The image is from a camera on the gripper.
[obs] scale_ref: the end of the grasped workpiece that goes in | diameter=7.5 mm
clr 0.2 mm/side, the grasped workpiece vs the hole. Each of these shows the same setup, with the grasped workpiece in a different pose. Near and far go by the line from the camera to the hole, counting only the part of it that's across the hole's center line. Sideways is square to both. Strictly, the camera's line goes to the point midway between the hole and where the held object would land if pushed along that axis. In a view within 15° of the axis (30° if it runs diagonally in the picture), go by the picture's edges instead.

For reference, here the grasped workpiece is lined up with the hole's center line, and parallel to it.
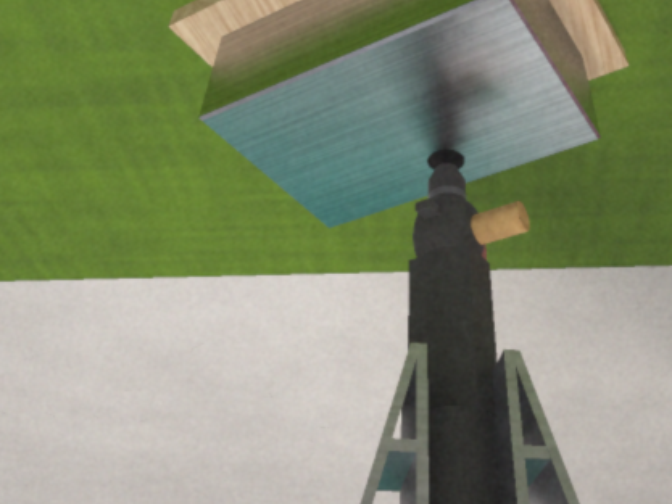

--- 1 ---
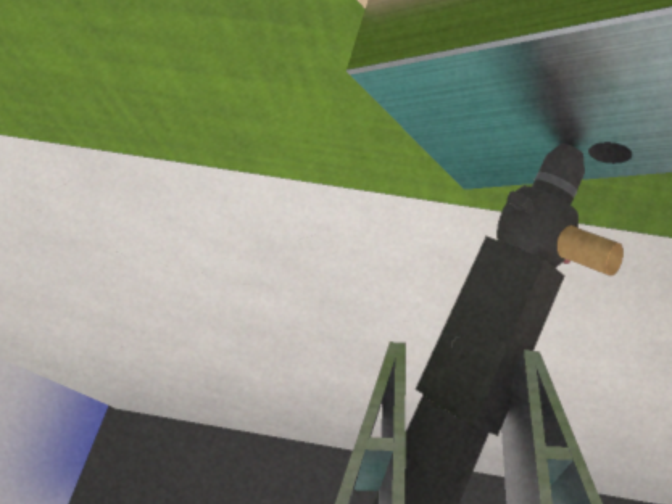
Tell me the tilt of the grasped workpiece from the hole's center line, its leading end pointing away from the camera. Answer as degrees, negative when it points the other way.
-13
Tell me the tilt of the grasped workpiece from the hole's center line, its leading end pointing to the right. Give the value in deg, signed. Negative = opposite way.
18
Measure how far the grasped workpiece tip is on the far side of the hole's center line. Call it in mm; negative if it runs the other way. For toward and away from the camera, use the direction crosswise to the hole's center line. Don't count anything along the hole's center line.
-1.8
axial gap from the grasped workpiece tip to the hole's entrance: 1.0 mm

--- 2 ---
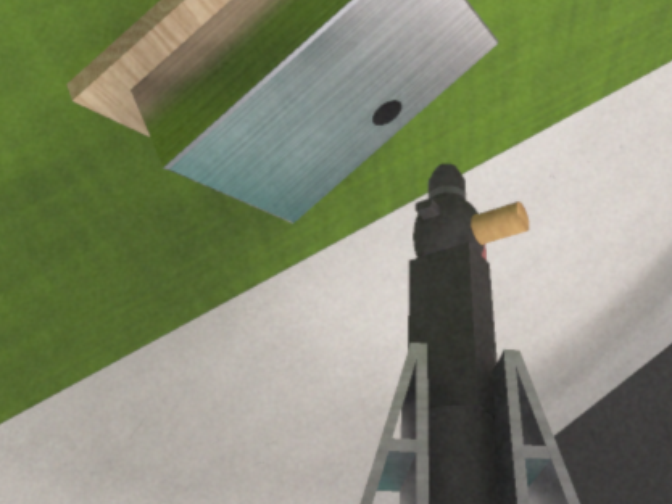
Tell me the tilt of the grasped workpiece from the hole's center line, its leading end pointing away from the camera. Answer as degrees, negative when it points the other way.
14
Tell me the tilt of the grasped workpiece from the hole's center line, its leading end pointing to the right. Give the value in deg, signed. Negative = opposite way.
28
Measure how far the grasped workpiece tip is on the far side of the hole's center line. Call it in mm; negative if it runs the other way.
-5.3
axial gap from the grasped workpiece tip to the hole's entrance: 23.5 mm

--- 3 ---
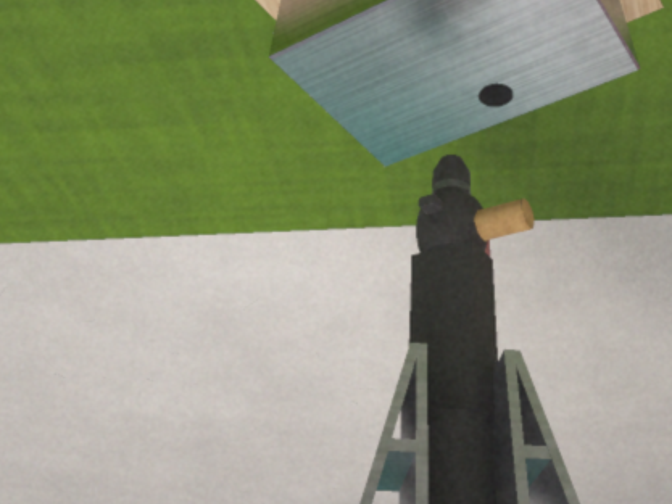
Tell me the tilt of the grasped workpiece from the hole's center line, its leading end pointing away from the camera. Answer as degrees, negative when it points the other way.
-4
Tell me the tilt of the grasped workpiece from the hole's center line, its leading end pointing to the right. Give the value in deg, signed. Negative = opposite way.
2
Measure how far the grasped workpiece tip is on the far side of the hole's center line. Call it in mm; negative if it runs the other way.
-2.8
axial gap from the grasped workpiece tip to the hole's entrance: 19.4 mm

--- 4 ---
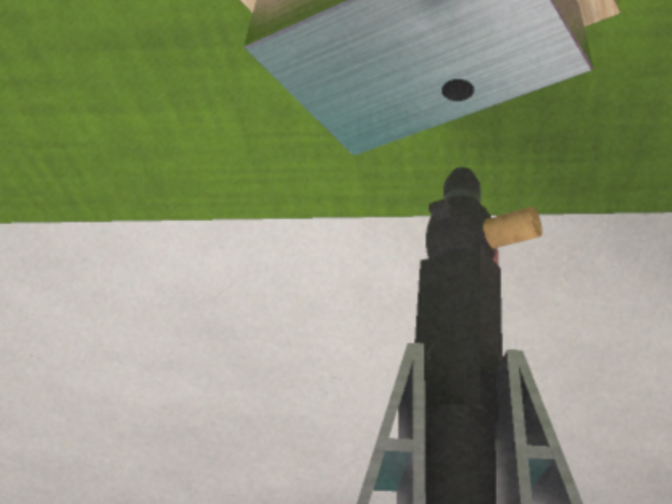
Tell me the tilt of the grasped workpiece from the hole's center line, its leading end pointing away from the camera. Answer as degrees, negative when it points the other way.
1
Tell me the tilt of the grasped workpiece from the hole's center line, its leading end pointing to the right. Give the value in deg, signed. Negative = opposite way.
3
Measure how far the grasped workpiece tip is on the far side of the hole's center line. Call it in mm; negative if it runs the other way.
-3.9
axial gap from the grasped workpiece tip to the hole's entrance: 27.0 mm
